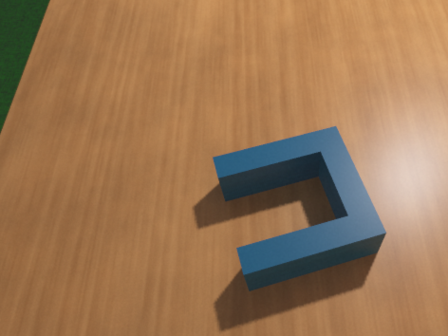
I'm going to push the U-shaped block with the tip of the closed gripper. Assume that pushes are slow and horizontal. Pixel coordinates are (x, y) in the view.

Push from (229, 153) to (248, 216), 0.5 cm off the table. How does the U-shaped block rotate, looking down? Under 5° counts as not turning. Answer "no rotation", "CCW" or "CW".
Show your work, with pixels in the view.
In the view, it goes mostly down.
The center of mass is at (306, 201). Projected to the push's height, it's at (305, 209).
The push's line passes left of the center of mass.
Pushing down, left of the center of mass, turns it counterclockwise.
Answer: CCW
